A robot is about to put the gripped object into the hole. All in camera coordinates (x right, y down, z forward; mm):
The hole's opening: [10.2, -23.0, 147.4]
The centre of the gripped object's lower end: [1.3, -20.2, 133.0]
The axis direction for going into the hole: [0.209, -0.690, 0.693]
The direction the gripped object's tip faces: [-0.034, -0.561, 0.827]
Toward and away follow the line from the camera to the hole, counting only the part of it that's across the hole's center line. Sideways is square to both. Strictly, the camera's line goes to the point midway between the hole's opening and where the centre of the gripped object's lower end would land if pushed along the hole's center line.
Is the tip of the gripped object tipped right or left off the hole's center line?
left
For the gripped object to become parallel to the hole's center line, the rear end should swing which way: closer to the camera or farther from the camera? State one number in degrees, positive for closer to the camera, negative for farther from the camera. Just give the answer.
-14
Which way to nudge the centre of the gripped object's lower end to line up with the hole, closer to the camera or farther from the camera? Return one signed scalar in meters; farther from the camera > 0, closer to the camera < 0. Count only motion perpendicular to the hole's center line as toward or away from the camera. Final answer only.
0.007
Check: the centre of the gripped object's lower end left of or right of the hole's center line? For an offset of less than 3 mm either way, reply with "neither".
left
